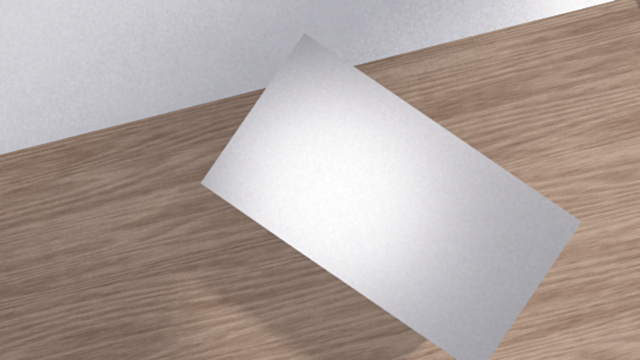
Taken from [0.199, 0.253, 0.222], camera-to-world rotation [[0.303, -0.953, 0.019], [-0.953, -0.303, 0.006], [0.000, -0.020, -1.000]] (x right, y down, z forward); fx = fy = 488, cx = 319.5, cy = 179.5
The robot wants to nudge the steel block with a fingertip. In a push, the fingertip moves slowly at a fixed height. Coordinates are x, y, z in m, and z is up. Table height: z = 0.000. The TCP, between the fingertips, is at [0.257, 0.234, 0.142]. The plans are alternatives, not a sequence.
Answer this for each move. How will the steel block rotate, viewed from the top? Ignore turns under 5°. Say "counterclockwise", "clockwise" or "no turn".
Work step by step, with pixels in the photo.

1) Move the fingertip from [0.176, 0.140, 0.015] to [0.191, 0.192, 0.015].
Center of mass: [381, 200]
Path: [558, 323] to [452, 251]
The line of the push goes through the center of mass.
That leaves almost no lever to turn it.
Answer: no turn

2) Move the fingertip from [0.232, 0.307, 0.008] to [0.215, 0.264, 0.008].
Center of mass: [381, 200]
Path: [226, 81] to [308, 147]
Looking along the push, its line passes 0.001 m right of the center of mass.
That leaves almost no lever to turn it.
Answer: no turn
